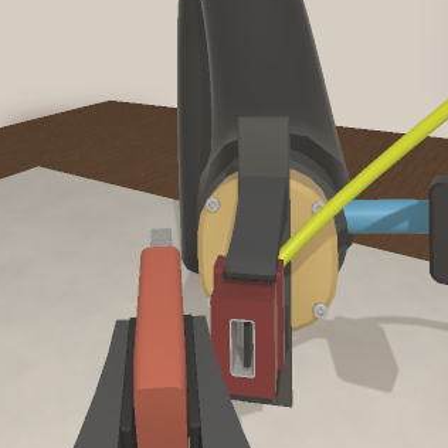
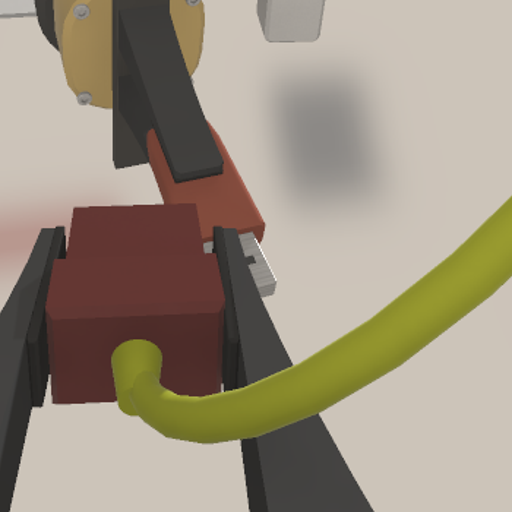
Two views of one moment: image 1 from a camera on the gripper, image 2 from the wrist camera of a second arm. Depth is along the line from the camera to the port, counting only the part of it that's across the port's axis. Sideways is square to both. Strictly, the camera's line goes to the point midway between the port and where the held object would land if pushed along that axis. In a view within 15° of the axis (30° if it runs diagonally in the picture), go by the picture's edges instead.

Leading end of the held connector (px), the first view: [162, 251]
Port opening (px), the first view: [242, 348]
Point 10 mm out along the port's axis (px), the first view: [237, 373]
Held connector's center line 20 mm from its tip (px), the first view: [162, 312]
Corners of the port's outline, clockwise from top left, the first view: [231, 320], [253, 322], [253, 376], [232, 374]
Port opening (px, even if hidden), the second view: [135, 238]
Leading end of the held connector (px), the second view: [248, 295]
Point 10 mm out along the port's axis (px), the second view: [135, 203]
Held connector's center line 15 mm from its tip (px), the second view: [220, 231]
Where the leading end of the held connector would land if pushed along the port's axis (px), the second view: [252, 309]
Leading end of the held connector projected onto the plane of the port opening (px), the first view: [166, 246]
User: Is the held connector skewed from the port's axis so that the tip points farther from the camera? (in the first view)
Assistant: No
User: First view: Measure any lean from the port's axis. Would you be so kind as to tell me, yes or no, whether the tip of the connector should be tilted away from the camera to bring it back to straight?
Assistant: Yes
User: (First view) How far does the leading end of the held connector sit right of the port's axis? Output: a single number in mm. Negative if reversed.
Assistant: -24.3
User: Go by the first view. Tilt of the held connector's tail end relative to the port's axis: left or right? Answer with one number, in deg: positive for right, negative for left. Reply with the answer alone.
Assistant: +18
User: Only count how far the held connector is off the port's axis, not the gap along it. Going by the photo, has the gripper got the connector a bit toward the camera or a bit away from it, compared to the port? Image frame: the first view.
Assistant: A bit toward the camera, 14.3 mm.
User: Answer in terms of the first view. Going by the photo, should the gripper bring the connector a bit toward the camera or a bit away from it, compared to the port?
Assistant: A bit away from the camera, 14.3 mm.
